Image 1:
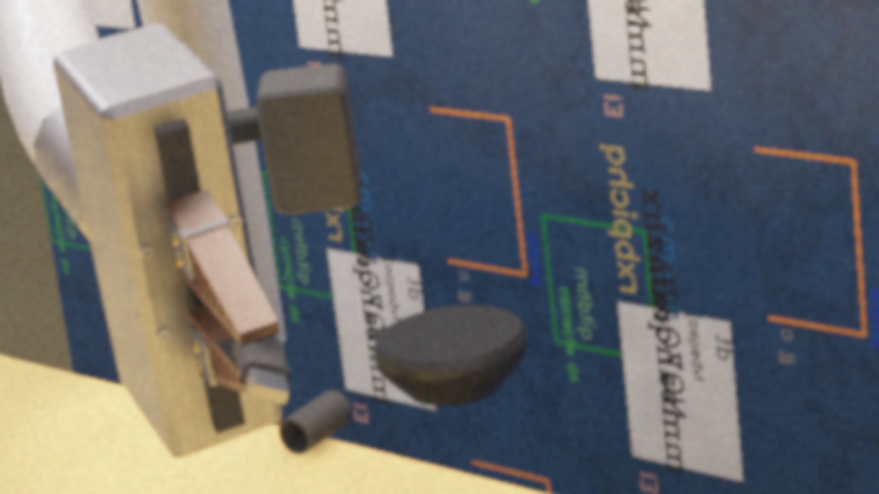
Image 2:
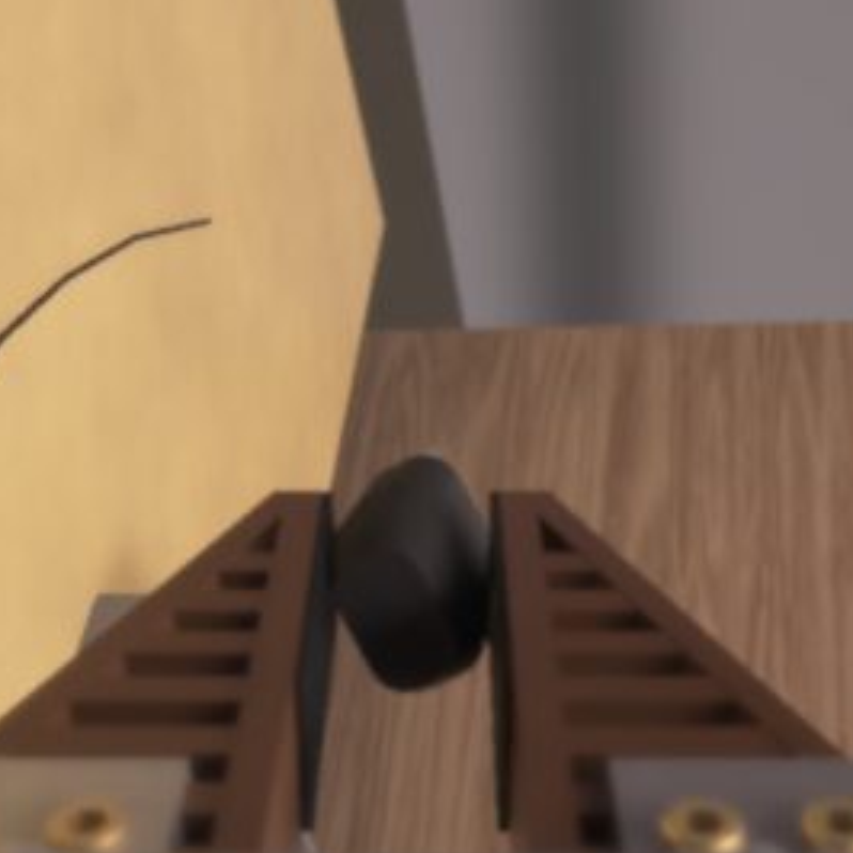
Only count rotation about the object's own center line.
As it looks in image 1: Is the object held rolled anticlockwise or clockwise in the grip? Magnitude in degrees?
28° clockwise
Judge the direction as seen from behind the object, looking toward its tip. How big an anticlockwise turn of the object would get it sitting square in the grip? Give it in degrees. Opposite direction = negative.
-28
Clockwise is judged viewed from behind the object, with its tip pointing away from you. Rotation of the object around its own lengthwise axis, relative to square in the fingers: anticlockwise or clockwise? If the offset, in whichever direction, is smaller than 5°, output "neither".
anticlockwise
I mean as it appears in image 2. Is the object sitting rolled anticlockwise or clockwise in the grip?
anticlockwise
